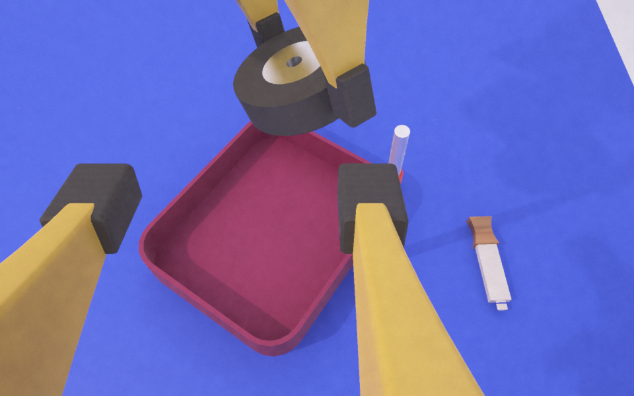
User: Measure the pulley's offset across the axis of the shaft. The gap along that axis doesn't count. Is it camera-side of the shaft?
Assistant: No.
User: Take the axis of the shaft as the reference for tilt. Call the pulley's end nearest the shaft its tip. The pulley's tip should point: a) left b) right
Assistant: a
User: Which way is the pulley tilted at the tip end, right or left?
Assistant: Right
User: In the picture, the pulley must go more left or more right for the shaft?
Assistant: More right
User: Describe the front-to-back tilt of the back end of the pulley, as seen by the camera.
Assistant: Leaning away from the camera
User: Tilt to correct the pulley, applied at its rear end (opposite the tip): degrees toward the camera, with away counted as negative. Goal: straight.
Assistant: 11.8°
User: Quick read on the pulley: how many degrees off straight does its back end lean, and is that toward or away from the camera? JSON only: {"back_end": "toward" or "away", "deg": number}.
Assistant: {"back_end": "away", "deg": 11.8}
